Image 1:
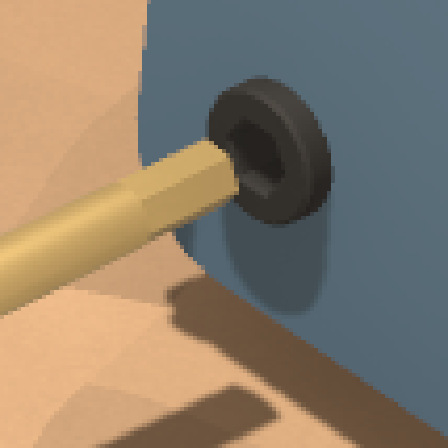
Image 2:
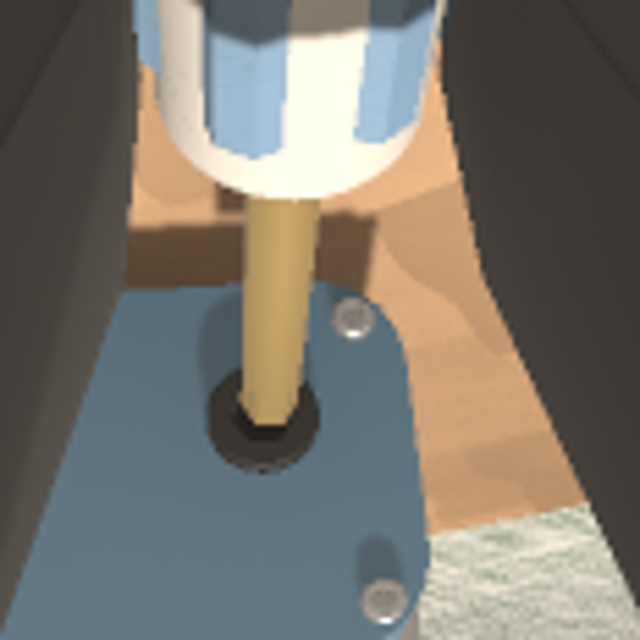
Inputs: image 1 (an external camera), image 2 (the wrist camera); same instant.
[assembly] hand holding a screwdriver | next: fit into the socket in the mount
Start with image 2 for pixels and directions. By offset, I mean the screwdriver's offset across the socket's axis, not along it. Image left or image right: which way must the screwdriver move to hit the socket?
Image left

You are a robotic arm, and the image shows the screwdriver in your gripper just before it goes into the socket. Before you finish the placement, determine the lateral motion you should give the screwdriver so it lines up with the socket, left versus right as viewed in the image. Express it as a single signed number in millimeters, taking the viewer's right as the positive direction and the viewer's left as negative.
-0.7 mm

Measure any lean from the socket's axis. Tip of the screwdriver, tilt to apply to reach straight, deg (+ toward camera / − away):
-3°

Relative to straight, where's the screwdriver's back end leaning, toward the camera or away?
It's leaning away from the camera.
